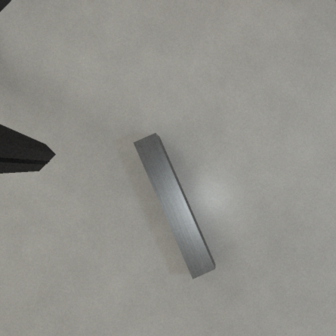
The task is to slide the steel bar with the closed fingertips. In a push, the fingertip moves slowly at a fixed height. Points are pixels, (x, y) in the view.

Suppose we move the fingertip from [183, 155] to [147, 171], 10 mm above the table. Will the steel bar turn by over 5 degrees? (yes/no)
yes

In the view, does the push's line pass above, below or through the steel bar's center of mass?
Above it

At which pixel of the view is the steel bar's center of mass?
[175, 205]

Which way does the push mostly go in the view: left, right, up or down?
left
